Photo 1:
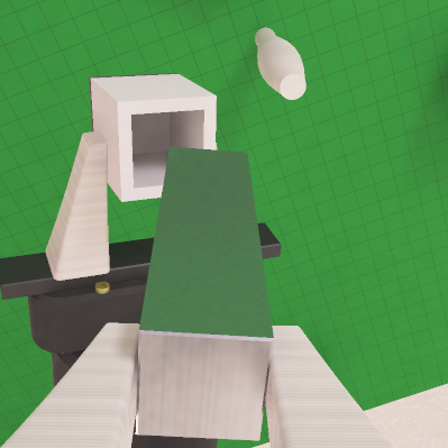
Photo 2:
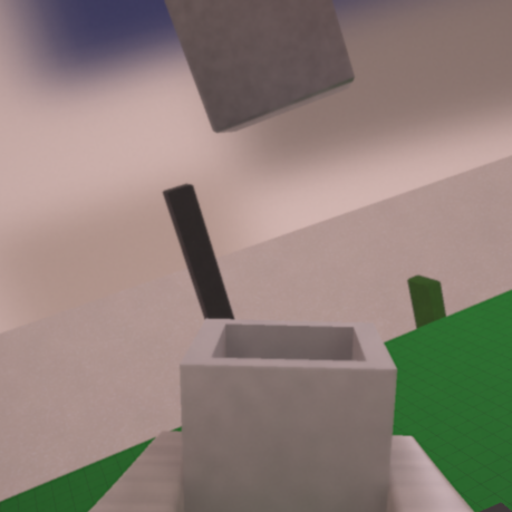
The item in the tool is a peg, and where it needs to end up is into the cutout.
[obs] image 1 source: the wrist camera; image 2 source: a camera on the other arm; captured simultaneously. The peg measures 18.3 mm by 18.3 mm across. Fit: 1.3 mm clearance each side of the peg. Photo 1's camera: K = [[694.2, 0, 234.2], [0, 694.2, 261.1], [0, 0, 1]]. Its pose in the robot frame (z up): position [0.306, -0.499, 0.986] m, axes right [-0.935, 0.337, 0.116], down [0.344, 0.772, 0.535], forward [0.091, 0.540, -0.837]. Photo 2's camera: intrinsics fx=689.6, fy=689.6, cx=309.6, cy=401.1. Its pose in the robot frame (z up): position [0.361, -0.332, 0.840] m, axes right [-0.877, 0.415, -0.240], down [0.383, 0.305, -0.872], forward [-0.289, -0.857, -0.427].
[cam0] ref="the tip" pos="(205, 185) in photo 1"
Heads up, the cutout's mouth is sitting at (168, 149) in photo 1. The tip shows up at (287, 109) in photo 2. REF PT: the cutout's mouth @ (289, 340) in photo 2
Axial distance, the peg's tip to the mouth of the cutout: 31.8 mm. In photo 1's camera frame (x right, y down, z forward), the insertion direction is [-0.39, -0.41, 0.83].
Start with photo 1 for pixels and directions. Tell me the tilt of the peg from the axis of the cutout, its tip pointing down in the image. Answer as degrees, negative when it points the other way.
-1
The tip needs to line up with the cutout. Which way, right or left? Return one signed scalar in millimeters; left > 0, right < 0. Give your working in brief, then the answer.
Tip at (205, 185), cutout at (168, 149)
Gap along the axis ≈ 31.8 mm
Pushed straight in, it lands at (165, 149)
Its miss has a component of 3.0 px left
Scale that way ≈ 3.44 px/mm
Offset = 3.0 / 3.44 = 0.9 mm
Final answer: -0.9
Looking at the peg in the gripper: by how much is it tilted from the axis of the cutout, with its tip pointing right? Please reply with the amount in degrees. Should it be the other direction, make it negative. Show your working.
Tip at (205, 185)
50 mm back along its center line: (204, 288)
If it were straight, that would be at (302, 272)
The difference has a component of 92.9 px left
At about 5.17 px/mm, that's 92.9 / 5.17 = 18.0 mm
Its rear end leans asin(18.0 / 50) = 21° that way, so its tip points right
Final answer: 21
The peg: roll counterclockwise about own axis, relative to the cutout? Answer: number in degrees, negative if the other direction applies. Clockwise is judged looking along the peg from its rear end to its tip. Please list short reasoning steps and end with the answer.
Across its tip, its midline runs from (167, 182) to (243, 188)
Matched to the cutout, that would run from (167, 184) to (243, 186)
So it's rolled about 3° clockwise
Final answer: -3
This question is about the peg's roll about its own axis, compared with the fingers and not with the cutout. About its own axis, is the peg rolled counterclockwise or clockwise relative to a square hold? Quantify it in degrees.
clockwise, 3°
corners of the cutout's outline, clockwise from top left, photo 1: (131, 114), (204, 109), (203, 180), (133, 188)
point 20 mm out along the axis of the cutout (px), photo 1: (192, 170)
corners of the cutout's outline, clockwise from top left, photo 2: (225, 323), (353, 327), (366, 361), (211, 357)
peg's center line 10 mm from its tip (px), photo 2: (261, 29)
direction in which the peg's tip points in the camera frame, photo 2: [0.33, 0.88, 0.35]
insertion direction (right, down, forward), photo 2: [-0.03, 0.95, 0.32]
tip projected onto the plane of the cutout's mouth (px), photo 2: (283, 340)
